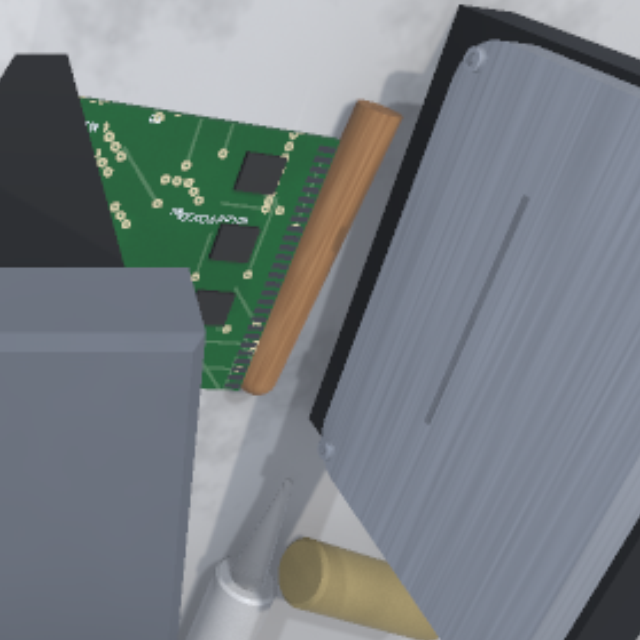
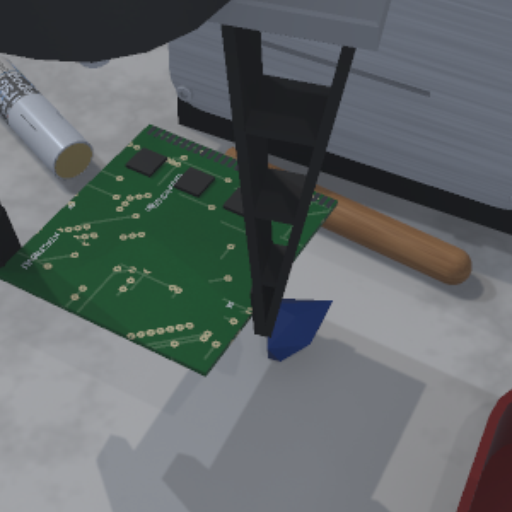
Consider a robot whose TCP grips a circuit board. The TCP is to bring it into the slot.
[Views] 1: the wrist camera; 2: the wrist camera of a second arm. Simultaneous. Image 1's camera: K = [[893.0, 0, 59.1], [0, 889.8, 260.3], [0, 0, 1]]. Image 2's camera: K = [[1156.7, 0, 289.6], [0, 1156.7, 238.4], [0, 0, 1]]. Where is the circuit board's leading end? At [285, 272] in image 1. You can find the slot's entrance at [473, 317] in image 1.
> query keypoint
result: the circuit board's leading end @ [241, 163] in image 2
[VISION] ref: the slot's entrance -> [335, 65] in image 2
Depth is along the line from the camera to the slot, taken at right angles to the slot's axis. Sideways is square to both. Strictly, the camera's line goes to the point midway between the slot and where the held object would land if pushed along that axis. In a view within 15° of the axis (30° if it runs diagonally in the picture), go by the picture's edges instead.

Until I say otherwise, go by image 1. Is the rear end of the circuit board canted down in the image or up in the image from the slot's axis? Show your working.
Leading end at [285, 272]
30 mm back along its center line: [144, 258]
If it were straight, that would be at [138, 265]
The difference has a component of 6.5 px up in the image
At about 5.47 px/mm, that's 6.5 / 5.47 = 1.2 mm
Its rear end leans asin(1.2 / 30) = 2° that way, so its leading end points down in the image
Answer: up

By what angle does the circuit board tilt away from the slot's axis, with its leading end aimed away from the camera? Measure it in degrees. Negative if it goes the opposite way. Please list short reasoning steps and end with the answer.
If it were straight, the circuit board would be seen about 61° from end-on
It's seen about 55° from end-on
Its rear end leans 61 - 55 = 6° closer to the camera, so its leading end points farther from the camera
Answer: 6

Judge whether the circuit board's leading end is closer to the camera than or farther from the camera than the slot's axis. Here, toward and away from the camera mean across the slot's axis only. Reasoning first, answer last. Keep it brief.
Image 1: leading end at [285, 272], slot at [473, 317]
Image 2: leading end at [241, 163], slot at [335, 65]
Let g be the gap along the axis, d the offset away from image 1's camera, and s the offset downward in image 1
s ≈ -7.5 mm
In image 1 it looks 32.9 mm out along the axis: 0.77 g + 0.64 d + 0.02 s = 32.9
In image 2 it looks -6.5 mm across the axis (right is positive): 0.77 d + 0.63 s = -6.5
Solving: g = 44.8 mm, d = -2.3 mm
Answer: closer
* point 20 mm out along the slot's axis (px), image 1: [389, 314]
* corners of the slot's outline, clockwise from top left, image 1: [522, 196], [528, 200], [429, 424], [424, 418]
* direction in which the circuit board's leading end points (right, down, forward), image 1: [0.93, 0.09, 0.35]
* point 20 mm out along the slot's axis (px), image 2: [307, 108]
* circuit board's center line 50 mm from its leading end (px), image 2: [132, 284]
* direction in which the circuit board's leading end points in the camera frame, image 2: [0.47, -0.59, 0.65]
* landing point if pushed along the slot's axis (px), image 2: [309, 62]
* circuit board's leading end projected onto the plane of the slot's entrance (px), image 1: [482, 281]
